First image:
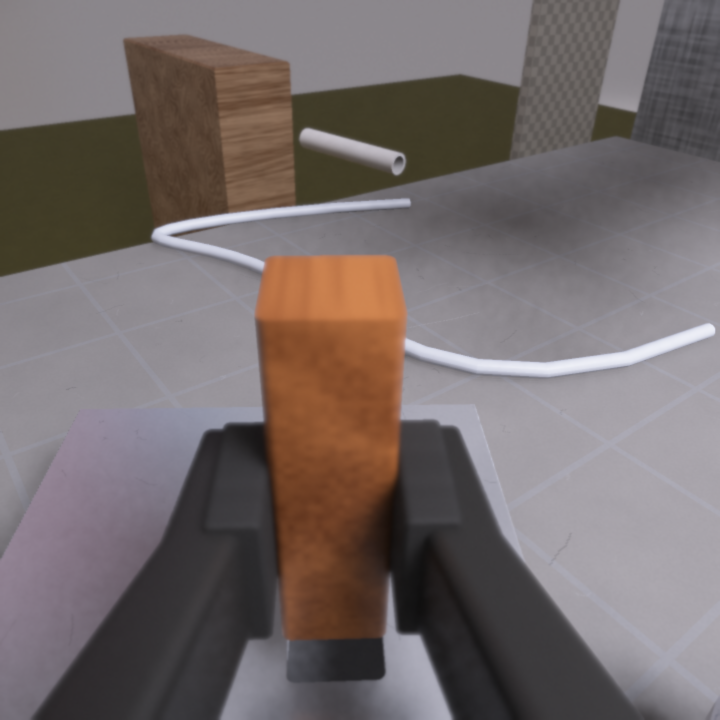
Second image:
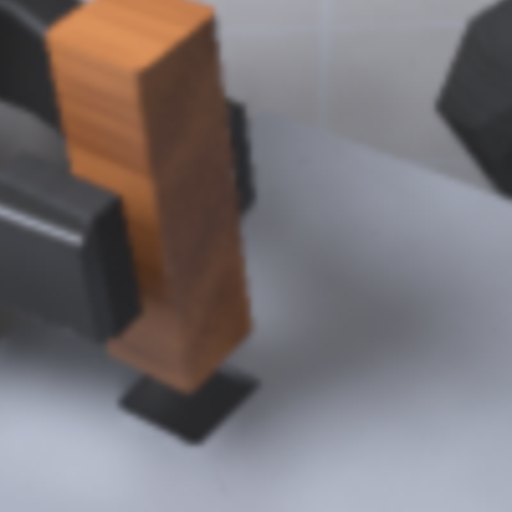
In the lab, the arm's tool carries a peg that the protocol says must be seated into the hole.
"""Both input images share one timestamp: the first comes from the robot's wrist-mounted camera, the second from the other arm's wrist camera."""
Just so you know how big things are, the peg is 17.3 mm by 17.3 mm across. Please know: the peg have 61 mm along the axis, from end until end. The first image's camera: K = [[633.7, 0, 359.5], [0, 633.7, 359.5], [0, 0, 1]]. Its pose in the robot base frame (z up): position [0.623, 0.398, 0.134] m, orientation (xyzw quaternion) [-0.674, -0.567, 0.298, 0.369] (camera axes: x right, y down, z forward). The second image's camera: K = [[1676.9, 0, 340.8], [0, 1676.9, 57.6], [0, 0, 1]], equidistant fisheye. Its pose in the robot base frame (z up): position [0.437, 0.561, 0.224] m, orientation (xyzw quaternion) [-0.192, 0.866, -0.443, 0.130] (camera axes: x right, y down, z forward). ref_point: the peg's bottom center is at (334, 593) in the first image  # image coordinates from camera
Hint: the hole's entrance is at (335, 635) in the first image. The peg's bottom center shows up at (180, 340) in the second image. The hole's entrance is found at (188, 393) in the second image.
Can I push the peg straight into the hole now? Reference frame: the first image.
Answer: Yes. It's lined up and straight, so guide it straight in.
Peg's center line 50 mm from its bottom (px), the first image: (331, 356)
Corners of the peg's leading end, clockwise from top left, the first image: (287, 555), (379, 552), (387, 637), (281, 640)
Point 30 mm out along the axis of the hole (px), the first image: (334, 524)
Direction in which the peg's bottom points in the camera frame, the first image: [-0.02, 0.83, 0.55]
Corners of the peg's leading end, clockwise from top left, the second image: (104, 351), (172, 288), (257, 327), (189, 394)
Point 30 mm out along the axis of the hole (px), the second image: (166, 257)
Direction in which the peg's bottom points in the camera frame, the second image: [0.05, 0.82, 0.57]
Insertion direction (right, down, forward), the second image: [0.05, 0.82, 0.57]
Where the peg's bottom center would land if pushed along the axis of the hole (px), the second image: (189, 392)
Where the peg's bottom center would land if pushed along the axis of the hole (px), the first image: (334, 635)

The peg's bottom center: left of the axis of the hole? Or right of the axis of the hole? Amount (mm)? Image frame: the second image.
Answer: 0 mm
